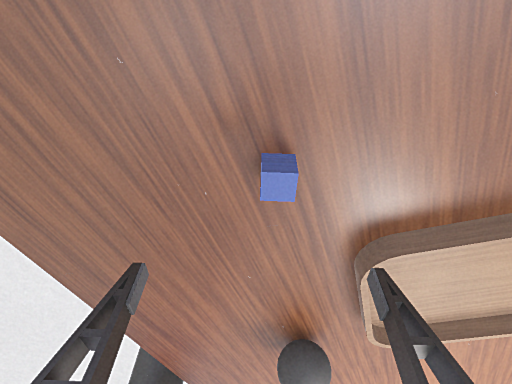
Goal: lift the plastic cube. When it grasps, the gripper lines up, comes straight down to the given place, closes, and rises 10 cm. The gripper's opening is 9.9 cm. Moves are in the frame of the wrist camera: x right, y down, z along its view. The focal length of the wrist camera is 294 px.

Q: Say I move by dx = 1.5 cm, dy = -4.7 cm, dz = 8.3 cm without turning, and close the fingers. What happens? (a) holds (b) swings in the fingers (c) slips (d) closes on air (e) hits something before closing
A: a

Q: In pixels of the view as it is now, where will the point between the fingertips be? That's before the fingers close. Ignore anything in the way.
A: (278, 175)

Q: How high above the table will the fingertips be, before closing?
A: 0.9 cm

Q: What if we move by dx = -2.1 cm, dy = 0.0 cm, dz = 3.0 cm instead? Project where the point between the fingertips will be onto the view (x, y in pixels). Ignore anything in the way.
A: (219, 256)

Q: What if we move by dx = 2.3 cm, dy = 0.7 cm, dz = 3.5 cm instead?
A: (298, 267)
